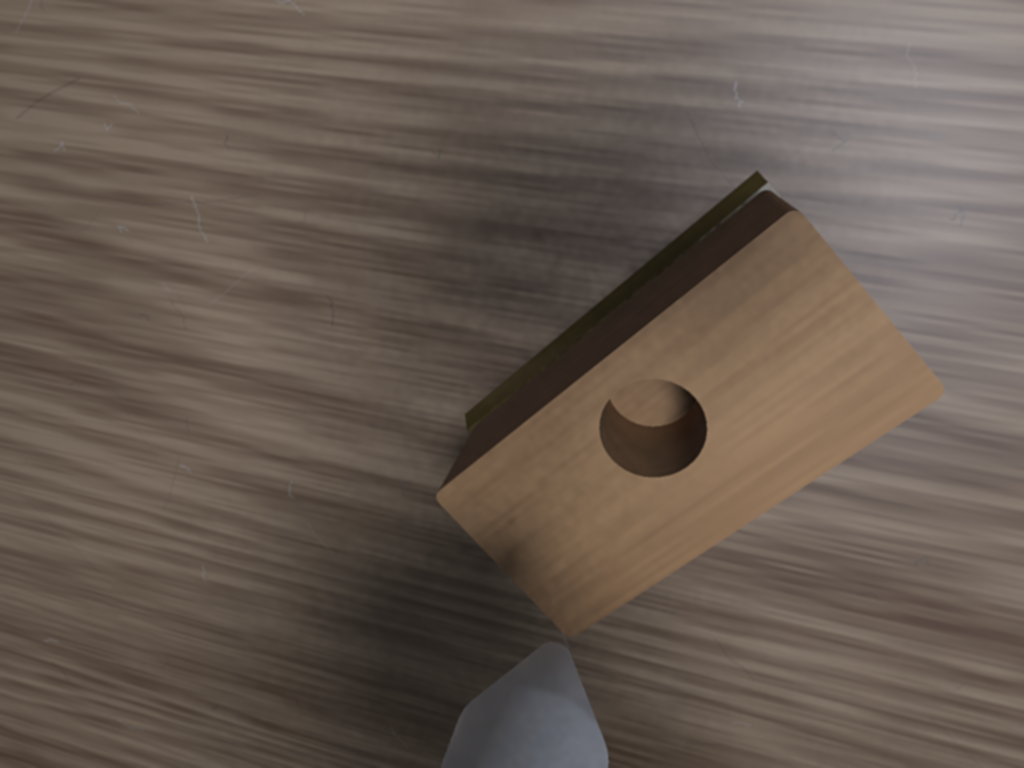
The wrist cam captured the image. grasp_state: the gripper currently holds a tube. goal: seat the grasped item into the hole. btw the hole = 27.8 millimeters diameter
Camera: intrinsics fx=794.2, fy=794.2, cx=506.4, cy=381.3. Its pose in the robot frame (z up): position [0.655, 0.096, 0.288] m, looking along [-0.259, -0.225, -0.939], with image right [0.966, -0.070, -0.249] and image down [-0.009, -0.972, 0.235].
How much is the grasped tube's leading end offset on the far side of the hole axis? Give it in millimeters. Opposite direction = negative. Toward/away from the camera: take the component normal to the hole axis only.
21.7

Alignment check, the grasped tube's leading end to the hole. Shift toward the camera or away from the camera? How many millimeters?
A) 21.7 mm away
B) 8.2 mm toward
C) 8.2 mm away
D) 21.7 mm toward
D

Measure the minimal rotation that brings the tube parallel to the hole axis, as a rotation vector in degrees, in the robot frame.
[-2, 3, 0]

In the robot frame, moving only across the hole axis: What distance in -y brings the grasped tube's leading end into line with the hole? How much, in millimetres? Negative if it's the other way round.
-19.3

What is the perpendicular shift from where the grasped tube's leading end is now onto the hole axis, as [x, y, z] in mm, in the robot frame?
[19.2, 19.3, 0.4]

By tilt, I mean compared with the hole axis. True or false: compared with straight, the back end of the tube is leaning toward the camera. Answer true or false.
false

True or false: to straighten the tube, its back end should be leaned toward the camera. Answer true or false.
true

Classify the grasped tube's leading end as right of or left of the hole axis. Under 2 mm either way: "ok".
Left

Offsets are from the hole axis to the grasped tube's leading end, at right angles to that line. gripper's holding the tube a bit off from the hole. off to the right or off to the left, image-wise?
to the left

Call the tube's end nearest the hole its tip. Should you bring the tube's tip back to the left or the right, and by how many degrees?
The left, 3.0°

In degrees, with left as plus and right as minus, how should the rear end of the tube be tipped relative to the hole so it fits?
-3.0°
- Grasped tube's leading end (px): [554, 656]
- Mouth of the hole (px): [652, 429]
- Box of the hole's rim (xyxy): [599, 378, 707, 477]
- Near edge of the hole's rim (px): [658, 379]
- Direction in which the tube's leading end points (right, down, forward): [0.23, -0.35, 0.91]
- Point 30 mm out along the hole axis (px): [652, 479]
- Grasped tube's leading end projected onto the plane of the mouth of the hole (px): [583, 496]
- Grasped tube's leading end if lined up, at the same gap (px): [652, 570]
